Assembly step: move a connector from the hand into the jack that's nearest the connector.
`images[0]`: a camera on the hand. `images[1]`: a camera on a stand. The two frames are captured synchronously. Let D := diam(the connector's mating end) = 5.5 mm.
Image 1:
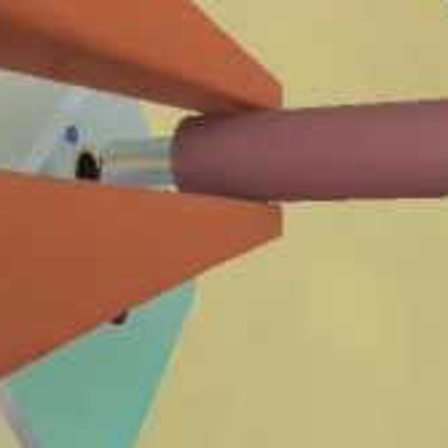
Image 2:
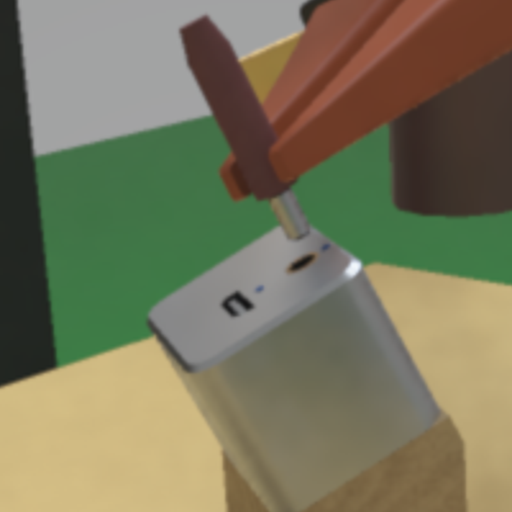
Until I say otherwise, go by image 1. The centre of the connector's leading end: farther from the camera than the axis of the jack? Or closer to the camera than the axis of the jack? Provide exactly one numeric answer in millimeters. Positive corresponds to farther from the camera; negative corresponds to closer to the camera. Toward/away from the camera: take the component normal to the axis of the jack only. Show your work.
Image 1: leading end at [109, 164], jack at [87, 176]
Image 2: leading end at [301, 237], jack at [302, 262]
Let g be the gap along the axis, d the offset away from image 1's camera, and s the offset downward in image 1
s ≈ -1.3 mm
In image 1 it looks 2.5 mm out along the axis: 0.89 g + 0.46 d = 2.5
In image 2 it looks 4.8 mm out along the axis: 0.94 g - 0.3 d + 0.15 s = 4.8
Solving: g = 4.4 mm, d = -3.0 mm
Answer: -3.0
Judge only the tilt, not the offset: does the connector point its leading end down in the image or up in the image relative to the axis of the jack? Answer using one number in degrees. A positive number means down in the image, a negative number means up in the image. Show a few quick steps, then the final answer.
Leading end at [109, 164]
30 mm back along its center line: [354, 152]
If it were straight, that would be at [366, 146]
The difference has a component of 5.6 px down in the image
At about 9.67 px/mm, that's 5.6 / 9.67 = 0.6 mm
Its back end leans asin(0.6 / 30) = 1° that way, so its leading end points up in the image
Answer: -1
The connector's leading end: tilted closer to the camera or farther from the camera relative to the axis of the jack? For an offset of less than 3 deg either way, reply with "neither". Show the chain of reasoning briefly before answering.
If it were straight, the connector would be seen about 64° from end-on
It's seen about 56° from end-on
Its back end leans 64 - 56 = 8° closer to the camera, so its leading end points farther from the camera
Answer: farther
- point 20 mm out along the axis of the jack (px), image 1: [248, 166]
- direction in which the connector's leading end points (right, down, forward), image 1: [-0.90, 0.00, 0.44]
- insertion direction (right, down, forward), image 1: [-0.95, 0.03, 0.32]
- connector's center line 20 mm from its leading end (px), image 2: [257, 150]
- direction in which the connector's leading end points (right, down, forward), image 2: [0.45, 0.85, 0.28]
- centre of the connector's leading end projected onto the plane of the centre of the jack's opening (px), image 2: [310, 254]
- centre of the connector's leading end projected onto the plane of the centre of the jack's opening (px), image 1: [75, 166]
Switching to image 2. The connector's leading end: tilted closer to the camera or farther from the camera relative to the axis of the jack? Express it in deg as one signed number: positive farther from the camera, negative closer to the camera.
-8
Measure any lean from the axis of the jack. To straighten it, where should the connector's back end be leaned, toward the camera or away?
It should be leaned toward the camera.
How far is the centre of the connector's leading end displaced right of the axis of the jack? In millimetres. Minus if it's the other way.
2.4
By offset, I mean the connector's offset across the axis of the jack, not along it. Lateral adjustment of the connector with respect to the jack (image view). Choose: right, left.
Left
